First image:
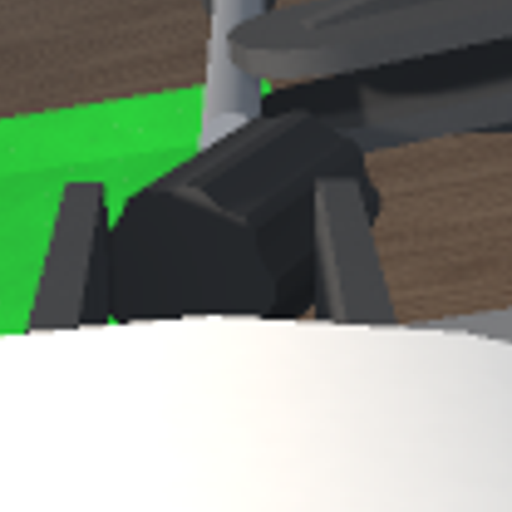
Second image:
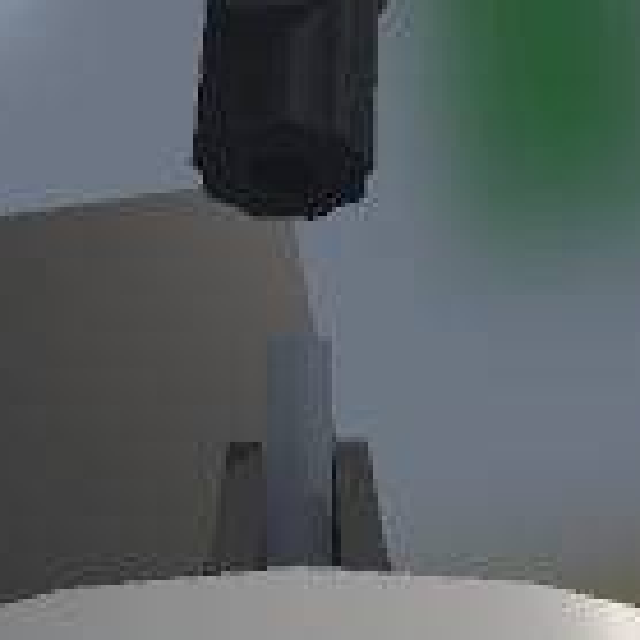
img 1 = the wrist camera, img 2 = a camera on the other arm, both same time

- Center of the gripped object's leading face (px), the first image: (299, 195)
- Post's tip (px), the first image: (230, 143)
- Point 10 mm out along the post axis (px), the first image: (229, 176)
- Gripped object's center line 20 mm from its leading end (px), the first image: (196, 272)
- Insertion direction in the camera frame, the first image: [-0.01, -0.16, 0.99]
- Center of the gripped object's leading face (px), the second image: (283, 174)
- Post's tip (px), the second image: (297, 339)
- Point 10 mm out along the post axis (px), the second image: (297, 229)
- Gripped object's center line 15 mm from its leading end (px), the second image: (290, 39)
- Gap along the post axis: 14 mm
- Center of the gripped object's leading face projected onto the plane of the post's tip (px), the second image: (283, 335)
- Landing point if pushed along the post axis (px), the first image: (296, 147)
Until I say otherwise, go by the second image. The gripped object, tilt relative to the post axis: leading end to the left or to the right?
Left
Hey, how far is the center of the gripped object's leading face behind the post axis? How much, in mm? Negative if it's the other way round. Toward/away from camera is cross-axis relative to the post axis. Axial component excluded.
-6
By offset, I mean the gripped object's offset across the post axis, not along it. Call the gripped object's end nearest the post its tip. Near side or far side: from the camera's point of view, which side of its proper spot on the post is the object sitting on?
Near side
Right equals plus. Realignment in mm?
1 mm
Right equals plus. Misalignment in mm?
-1 mm
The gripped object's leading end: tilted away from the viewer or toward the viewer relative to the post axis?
Toward
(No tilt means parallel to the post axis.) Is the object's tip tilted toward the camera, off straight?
Yes.
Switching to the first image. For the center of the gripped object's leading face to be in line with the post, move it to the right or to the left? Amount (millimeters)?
Left, 6 mm
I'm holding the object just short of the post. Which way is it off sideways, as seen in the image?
Right.
